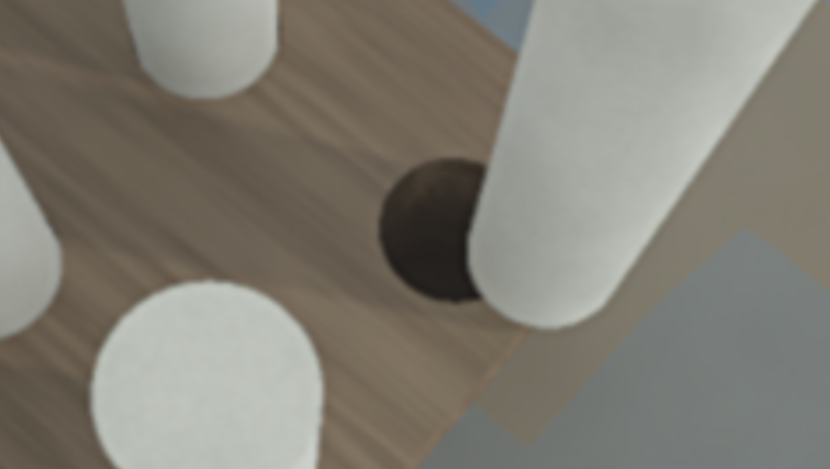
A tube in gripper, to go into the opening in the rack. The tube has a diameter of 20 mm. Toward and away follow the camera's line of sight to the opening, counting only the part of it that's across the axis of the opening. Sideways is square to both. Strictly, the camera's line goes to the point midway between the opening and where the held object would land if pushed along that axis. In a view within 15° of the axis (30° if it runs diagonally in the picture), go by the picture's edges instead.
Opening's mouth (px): (454, 229)
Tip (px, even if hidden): (544, 254)
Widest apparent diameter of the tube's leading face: 138 px
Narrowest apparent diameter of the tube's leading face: 130 px
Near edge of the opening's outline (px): (421, 295)
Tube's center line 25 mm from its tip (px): (573, 191)
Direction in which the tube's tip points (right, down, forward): [0.02, 0.21, 0.98]
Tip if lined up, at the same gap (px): (459, 216)
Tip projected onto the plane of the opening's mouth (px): (537, 266)
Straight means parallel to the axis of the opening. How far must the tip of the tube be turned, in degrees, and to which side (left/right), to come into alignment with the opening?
2.1 degrees, left
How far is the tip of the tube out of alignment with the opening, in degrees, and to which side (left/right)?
2.1 degrees, right
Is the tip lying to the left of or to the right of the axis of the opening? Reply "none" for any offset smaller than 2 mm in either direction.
Right
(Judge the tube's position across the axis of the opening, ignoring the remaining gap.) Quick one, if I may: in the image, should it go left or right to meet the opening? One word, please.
left
